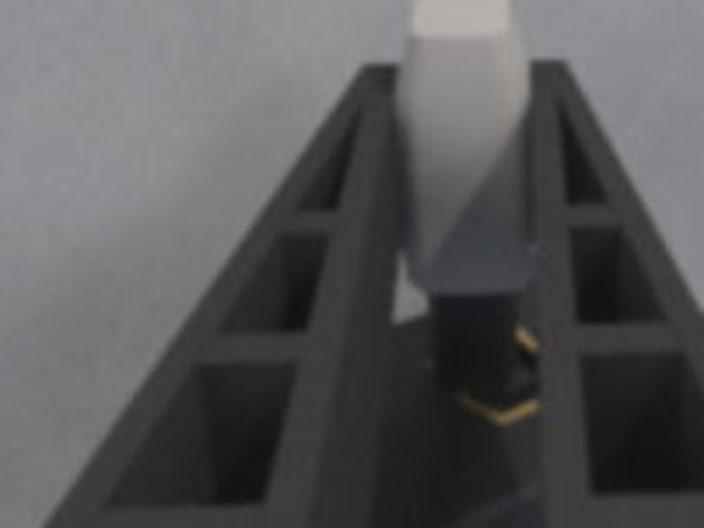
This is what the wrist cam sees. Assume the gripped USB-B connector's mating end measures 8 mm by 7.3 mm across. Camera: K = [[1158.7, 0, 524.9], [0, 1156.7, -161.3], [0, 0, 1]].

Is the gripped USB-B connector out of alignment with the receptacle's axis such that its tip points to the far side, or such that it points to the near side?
far side
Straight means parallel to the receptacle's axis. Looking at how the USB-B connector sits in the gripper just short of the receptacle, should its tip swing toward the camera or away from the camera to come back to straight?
Its tip should swing 6° toward the camera.
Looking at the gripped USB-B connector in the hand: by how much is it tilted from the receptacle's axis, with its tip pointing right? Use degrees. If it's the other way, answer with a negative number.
6
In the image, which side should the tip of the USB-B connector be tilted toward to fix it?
Left
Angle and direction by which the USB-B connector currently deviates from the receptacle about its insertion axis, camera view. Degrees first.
35° clockwise
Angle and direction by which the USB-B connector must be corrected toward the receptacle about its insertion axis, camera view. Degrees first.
35° counterclockwise
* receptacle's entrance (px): [504, 376]
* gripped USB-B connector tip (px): [475, 363]
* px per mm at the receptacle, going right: 11.0
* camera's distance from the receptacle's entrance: 11.6 cm
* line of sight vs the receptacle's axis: 52 degrees
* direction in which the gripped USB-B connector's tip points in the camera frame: [0.02, 0.95, 0.32]
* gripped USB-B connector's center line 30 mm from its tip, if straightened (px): [503, 58]
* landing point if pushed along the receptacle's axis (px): [474, 370]
